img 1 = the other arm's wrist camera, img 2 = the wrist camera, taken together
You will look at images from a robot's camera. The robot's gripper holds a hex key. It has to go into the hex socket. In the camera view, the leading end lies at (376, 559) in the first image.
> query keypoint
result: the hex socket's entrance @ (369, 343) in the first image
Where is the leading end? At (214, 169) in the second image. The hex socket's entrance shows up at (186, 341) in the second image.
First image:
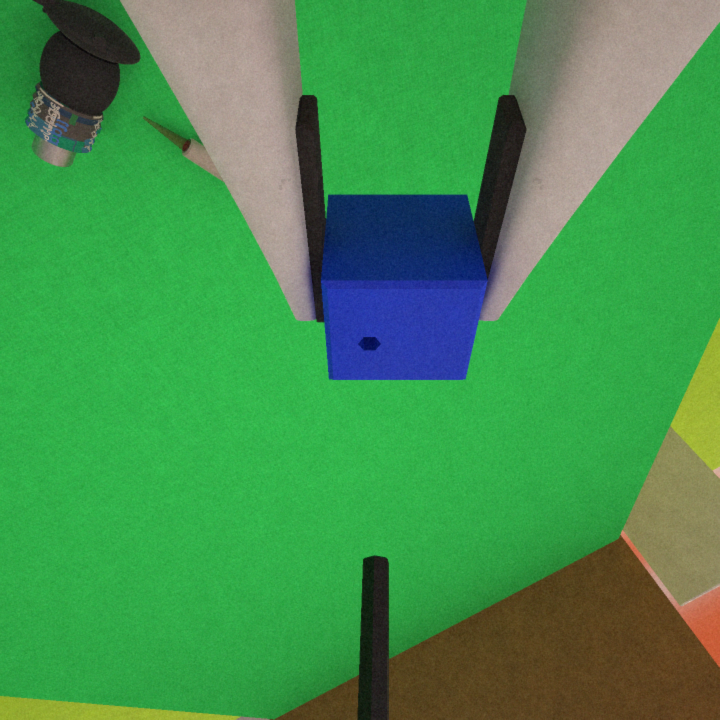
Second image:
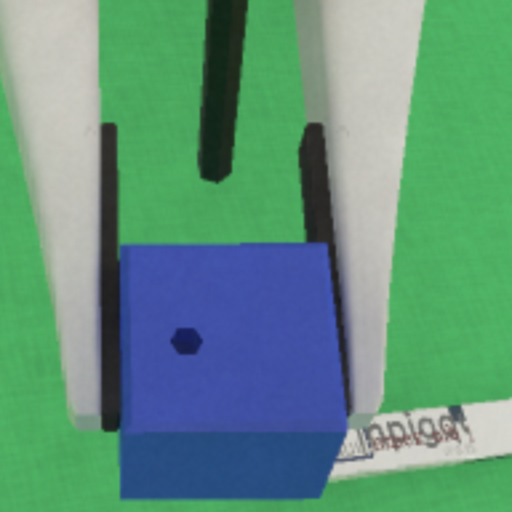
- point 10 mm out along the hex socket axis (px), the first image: (369, 393)
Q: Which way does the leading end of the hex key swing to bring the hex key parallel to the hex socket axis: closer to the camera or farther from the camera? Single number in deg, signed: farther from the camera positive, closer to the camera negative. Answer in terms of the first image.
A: 0.0
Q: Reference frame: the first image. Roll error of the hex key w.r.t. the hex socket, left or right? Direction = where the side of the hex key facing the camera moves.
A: right
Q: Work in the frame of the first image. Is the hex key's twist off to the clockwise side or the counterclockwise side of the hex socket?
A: clockwise
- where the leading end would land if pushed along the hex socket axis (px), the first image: (372, 338)
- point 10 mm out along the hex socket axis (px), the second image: (192, 302)
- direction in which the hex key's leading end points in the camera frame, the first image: [0.03, -0.75, 0.66]
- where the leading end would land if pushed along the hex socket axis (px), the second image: (190, 329)
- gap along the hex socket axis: 35 mm
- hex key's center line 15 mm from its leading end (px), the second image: (221, 77)
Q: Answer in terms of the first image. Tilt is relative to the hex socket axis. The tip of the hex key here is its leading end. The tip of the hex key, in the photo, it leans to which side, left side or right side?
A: right
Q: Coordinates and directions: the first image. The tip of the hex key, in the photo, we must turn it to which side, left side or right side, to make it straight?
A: left
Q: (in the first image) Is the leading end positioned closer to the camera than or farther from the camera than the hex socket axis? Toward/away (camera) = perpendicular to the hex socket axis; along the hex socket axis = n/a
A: closer
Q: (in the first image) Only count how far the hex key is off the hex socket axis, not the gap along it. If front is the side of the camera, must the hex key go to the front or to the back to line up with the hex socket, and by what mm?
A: To the back, 1 mm.
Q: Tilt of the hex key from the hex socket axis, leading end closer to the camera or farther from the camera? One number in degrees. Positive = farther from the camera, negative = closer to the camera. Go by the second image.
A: 0.3
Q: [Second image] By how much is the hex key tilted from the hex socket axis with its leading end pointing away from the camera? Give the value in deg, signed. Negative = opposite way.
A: 0.3
